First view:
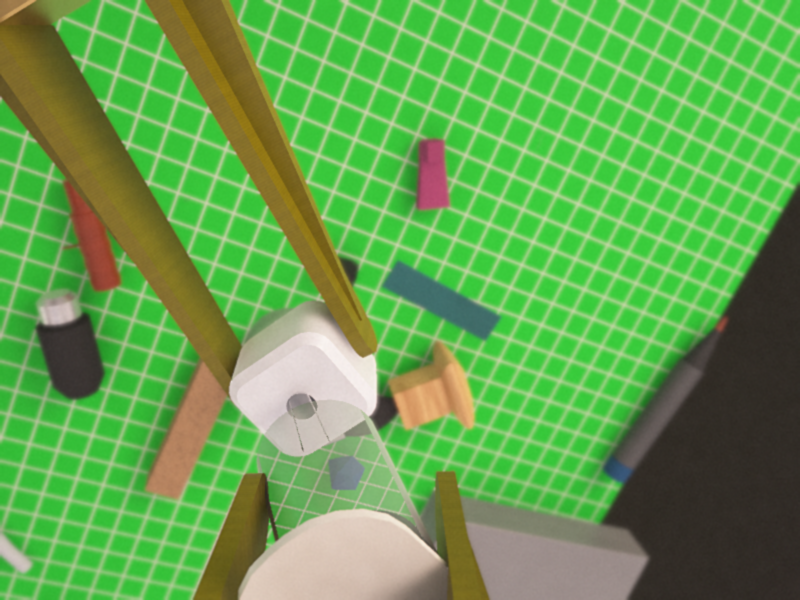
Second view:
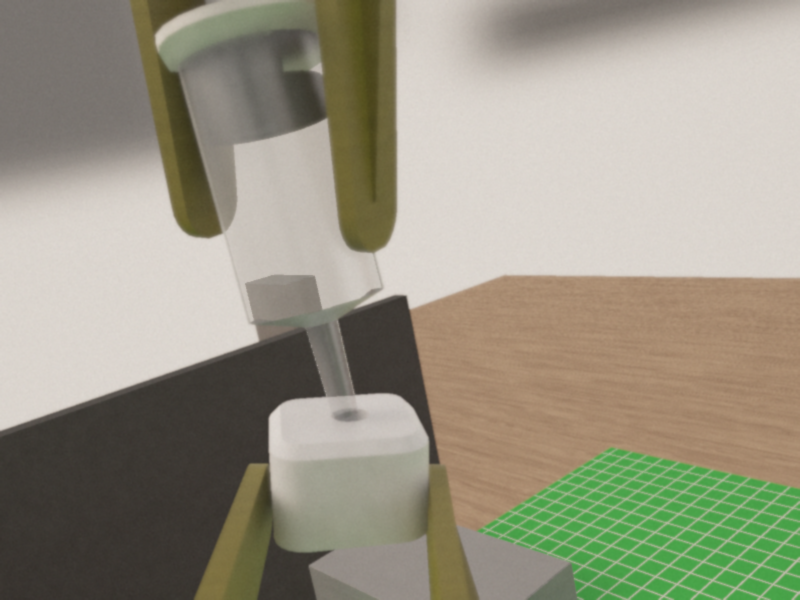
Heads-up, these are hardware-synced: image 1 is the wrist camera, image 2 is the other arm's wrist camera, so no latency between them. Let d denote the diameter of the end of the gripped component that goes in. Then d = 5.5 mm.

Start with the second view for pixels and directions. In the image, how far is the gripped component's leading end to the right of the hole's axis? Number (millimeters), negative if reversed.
-0.8
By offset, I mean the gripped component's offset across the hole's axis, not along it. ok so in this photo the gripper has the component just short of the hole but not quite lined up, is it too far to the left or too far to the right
too far to the left
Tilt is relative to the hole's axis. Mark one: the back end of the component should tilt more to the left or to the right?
right
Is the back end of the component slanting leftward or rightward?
It slants leftward.
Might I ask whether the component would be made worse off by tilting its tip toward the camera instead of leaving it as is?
Yes
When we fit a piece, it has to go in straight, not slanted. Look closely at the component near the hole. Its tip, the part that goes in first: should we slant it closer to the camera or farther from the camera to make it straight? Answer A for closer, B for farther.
B
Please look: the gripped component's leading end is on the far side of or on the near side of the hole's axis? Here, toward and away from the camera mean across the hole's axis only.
Near side
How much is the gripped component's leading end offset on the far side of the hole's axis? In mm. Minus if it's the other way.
-1.9
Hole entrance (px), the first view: [301, 406]
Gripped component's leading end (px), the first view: [299, 400]
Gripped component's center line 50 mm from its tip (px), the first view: [360, 568]
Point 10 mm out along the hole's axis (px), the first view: [297, 433]
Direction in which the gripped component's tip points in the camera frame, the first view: [-0.30, -0.42, 0.86]
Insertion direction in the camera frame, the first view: [-0.03, -0.43, 0.90]
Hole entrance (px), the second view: [350, 414]
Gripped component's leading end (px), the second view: [345, 414]
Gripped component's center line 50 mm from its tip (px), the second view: [268, 123]
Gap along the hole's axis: 0.7 mm
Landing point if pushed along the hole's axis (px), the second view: [345, 418]
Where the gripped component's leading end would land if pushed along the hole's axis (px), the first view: [299, 398]
